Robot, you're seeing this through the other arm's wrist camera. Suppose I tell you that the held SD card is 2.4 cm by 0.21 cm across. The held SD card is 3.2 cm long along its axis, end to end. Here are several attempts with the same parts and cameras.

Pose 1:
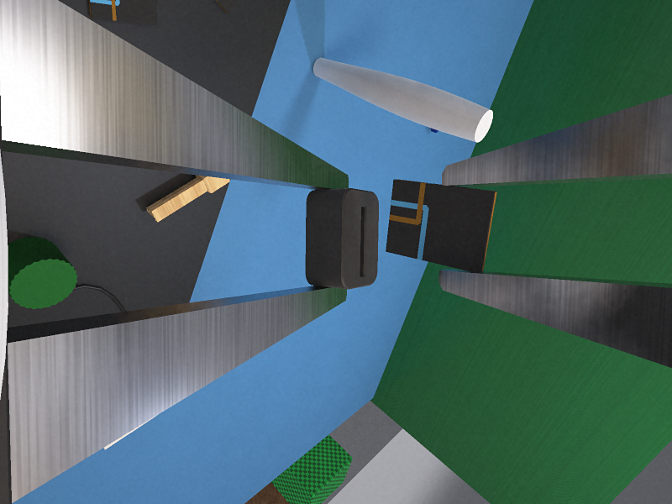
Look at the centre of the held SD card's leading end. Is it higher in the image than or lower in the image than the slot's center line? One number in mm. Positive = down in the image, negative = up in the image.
-8.8
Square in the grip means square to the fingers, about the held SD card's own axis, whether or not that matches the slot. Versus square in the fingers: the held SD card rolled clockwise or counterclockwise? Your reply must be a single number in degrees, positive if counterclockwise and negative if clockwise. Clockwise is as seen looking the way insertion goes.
+7
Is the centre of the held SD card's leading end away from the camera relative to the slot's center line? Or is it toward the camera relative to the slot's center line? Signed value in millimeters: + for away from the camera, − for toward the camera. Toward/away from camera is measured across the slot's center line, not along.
-4.5
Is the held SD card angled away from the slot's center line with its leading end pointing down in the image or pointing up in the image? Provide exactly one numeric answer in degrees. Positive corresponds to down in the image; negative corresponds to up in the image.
-9
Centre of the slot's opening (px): (363, 241)
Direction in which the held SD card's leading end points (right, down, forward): [-0.81, -0.21, 0.56]

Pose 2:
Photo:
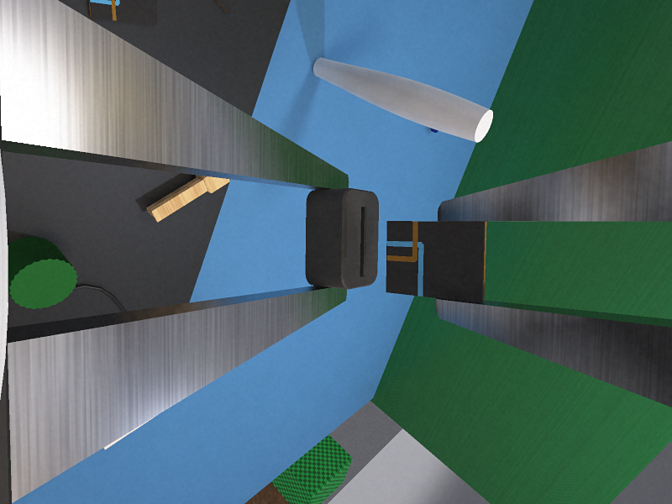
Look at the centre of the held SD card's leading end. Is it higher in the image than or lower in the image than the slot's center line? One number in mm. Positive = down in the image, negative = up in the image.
+5.0
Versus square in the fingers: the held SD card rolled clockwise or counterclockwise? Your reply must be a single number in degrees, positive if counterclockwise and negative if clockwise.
0
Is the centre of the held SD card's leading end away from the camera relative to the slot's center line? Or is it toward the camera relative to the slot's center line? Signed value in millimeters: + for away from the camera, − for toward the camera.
-2.2
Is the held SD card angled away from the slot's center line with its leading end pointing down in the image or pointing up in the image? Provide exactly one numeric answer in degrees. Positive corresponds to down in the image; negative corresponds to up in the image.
0
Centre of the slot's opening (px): (363, 241)
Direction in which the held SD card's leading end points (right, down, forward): [-0.82, -0.04, 0.57]

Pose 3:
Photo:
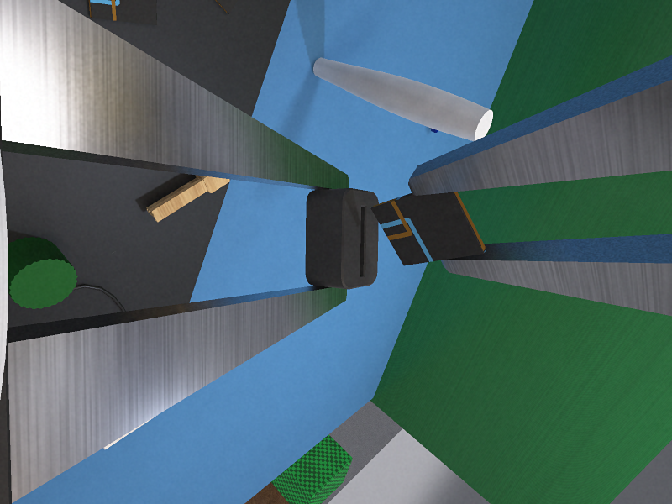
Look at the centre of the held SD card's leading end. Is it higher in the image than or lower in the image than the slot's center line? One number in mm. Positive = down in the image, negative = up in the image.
-2.0
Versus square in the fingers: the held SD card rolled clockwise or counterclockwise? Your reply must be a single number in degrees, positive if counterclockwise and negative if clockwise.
-9
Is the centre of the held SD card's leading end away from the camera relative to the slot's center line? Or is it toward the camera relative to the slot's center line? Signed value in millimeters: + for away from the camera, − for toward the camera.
+1.7
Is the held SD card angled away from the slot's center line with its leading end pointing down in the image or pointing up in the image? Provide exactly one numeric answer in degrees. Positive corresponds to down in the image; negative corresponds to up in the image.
+11
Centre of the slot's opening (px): (363, 241)
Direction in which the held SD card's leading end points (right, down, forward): [-0.62, 0.14, 0.77]
